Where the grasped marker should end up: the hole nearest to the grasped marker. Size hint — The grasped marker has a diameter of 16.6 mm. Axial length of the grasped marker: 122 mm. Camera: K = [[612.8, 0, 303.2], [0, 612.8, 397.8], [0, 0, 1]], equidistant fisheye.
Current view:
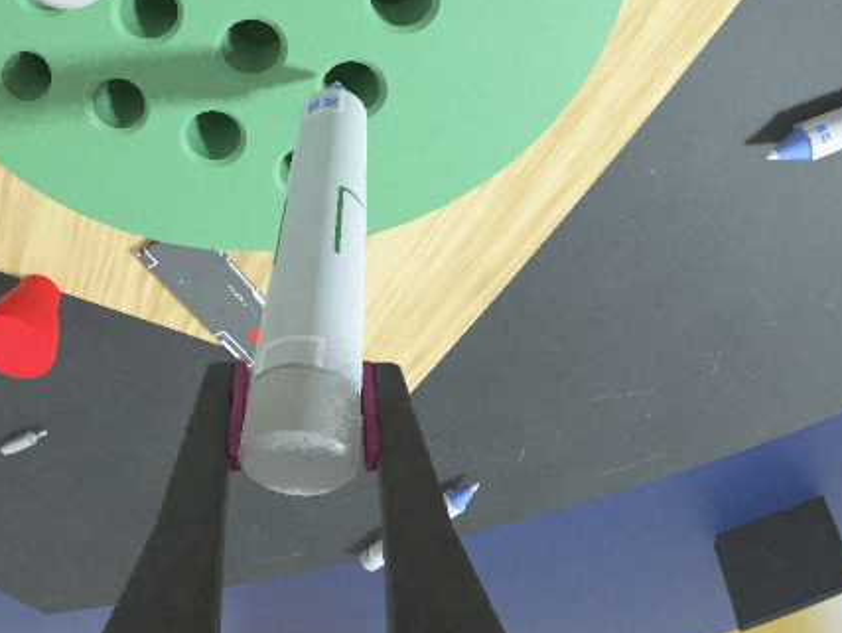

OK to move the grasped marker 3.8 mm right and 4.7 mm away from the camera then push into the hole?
Not yet. Swing the grasped marker's rear end 4 degrees right and 4 degrees toward the camera, pivoting on its leading end. Then make that move, and slide it straight in.

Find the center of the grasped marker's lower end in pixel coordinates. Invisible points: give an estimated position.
(337, 84)

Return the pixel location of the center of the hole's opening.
(351, 90)

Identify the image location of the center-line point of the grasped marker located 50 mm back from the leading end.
(327, 175)

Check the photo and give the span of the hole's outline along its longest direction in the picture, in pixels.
59 px

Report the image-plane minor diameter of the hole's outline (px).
53 px

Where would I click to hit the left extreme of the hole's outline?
(321, 93)

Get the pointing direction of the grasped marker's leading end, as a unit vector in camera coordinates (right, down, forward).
[0.08, -0.80, 0.60]

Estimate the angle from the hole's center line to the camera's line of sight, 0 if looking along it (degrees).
20 degrees

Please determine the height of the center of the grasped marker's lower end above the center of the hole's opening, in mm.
6.5 mm

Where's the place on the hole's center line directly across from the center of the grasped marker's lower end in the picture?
(352, 97)

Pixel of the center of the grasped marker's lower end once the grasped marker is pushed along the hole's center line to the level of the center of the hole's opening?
(336, 76)

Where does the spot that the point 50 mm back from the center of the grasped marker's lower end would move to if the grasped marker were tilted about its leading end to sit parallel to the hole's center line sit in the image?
(342, 160)

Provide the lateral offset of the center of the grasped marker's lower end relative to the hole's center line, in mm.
6.1 mm
